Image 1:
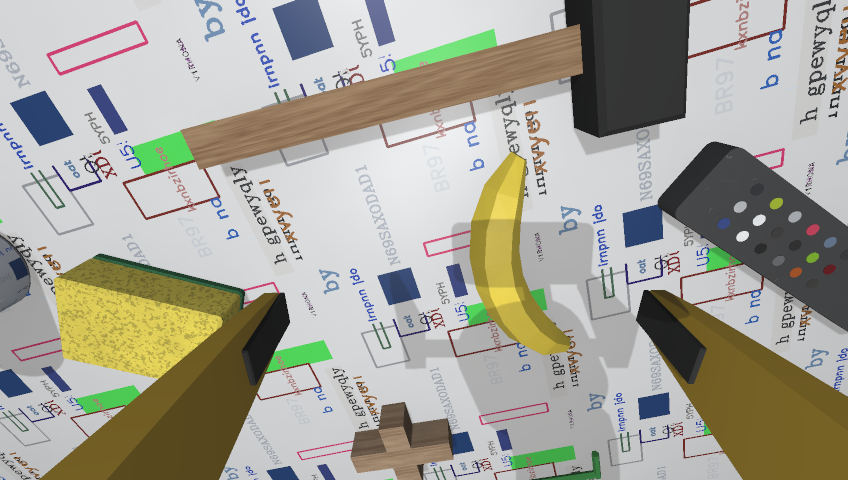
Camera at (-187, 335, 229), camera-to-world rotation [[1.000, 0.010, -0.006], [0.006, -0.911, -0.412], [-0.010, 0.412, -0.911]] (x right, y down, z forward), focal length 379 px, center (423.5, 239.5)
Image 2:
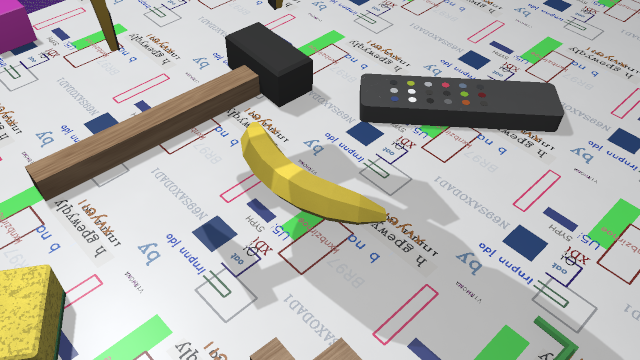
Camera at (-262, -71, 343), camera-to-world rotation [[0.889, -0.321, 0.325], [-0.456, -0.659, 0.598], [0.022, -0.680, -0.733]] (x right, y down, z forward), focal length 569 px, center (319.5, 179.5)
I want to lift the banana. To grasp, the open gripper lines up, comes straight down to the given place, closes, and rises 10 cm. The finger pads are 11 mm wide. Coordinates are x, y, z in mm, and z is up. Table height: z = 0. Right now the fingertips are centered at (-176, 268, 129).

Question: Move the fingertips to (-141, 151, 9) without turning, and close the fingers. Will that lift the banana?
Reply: No

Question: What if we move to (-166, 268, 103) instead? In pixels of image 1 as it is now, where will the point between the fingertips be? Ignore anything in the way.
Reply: (481, 266)

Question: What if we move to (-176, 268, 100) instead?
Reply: (455, 262)
